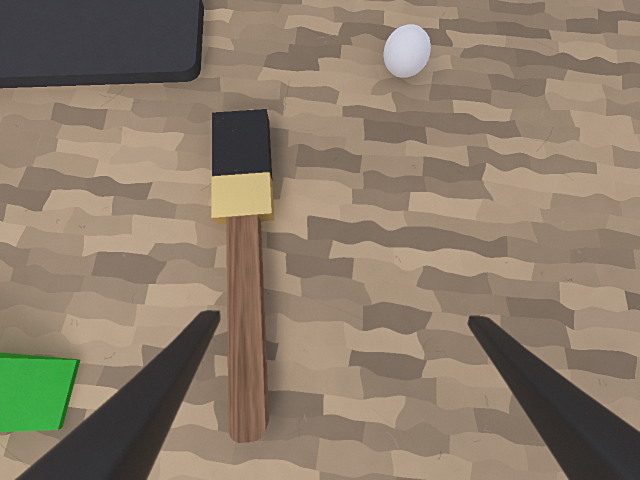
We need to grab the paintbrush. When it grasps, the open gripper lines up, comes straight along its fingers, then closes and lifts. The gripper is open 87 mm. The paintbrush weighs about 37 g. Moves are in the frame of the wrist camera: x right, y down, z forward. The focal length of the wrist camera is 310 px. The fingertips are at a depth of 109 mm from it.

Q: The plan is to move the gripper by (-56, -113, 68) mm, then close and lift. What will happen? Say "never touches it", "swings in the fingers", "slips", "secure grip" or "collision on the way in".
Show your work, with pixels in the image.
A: Open fingertips: (160, 88) and (312, 92)
Their height above the table: 32 mm
Way in: clear.
Between the pads: nothing. They close 33 mm to the side of it.
Answer: never touches it

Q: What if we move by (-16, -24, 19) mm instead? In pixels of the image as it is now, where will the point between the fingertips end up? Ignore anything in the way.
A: (301, 248)

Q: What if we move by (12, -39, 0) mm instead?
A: (379, 207)
